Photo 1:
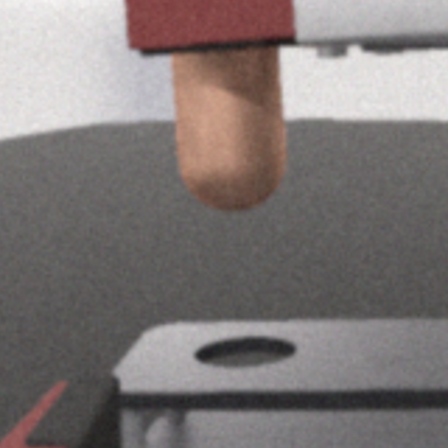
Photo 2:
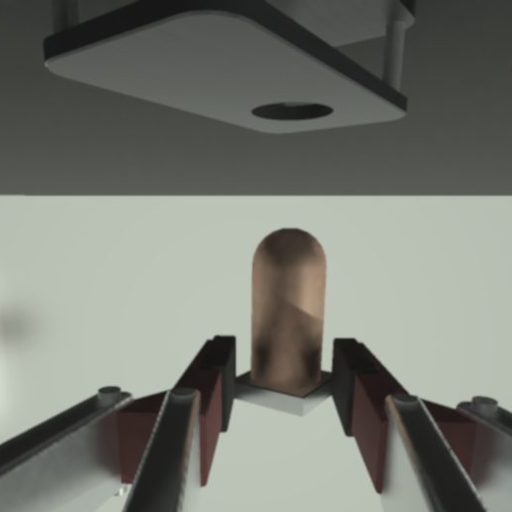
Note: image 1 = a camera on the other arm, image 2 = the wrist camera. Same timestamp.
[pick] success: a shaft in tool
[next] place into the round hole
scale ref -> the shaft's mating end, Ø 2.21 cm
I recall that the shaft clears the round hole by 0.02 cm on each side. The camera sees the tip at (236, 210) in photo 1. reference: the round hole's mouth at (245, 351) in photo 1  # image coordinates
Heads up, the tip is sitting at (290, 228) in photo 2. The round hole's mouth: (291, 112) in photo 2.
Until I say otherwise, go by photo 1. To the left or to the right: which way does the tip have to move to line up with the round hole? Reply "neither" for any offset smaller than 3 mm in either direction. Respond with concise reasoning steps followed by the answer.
Tip at (236, 210), round hole at (245, 351)
Gap along the axis ≈ 31.0 mm
Pushed straight in, it lands at (246, 352)
Its miss has a component of 0.6 px to the right
Scale that way ≈ 4.63 px/mm
Offset = 0.6 / 4.63 = 0.1 mm
Answer: neither
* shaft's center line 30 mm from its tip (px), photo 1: (225, 66)
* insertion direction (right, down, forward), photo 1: [0.08, 0.94, 0.33]
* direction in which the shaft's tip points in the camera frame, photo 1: [0.08, 0.94, 0.33]
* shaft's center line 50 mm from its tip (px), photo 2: (285, 389)
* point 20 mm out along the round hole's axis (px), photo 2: (289, 188)
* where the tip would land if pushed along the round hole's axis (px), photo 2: (294, 111)
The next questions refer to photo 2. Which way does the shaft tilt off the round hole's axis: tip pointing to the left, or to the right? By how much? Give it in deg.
0 degrees
